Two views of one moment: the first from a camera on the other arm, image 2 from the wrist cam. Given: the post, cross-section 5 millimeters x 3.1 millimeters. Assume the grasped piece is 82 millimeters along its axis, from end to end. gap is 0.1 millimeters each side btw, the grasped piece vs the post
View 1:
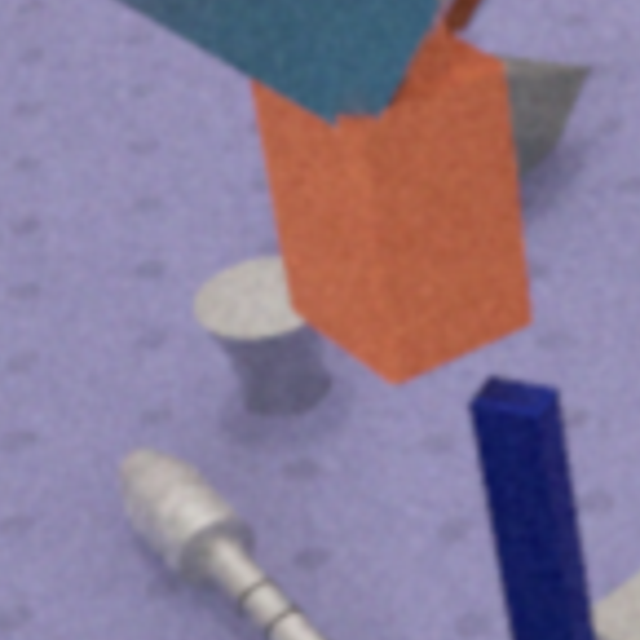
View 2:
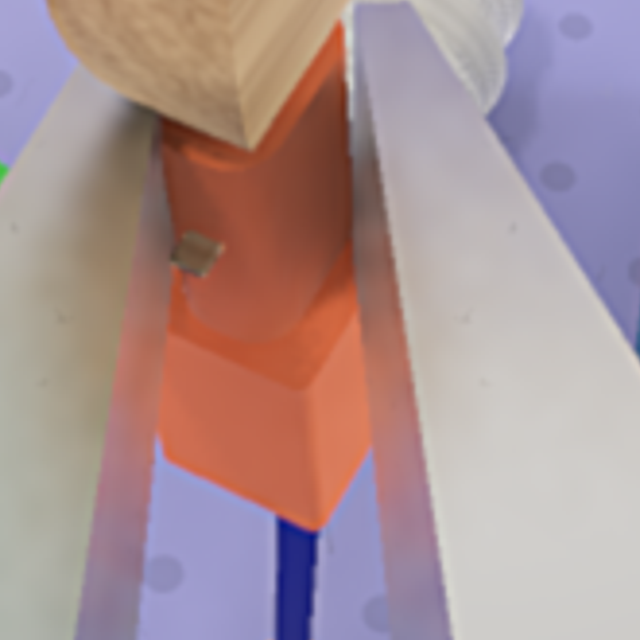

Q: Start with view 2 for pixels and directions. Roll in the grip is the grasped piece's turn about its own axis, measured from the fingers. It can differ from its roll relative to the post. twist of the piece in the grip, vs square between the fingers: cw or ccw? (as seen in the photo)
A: cw

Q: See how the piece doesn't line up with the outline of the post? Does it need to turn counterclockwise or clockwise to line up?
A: counterclockwise

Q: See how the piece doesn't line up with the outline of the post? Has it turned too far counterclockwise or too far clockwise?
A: clockwise

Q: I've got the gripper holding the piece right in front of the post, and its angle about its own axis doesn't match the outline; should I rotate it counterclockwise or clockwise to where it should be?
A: Rotate it 29° counterclockwise.

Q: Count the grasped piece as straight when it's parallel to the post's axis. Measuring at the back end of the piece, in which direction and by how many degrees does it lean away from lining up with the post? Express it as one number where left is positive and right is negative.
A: +4°

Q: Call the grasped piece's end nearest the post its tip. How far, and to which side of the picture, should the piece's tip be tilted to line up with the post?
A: 4° to the left

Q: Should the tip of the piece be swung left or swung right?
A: It should be swung left.

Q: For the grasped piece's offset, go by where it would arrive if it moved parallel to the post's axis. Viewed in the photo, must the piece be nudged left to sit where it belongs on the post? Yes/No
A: No

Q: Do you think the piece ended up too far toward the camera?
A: Yes

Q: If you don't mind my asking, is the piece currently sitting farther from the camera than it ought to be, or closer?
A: closer
